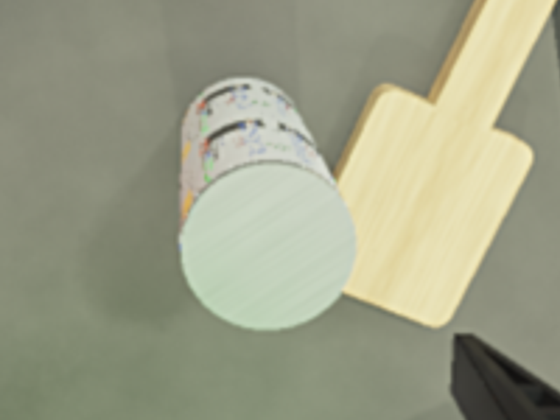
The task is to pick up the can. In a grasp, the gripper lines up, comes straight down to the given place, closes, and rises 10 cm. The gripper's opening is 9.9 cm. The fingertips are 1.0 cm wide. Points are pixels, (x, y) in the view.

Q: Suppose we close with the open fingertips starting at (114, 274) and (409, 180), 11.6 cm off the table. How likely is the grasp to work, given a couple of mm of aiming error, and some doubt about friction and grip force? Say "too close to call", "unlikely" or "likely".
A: likely
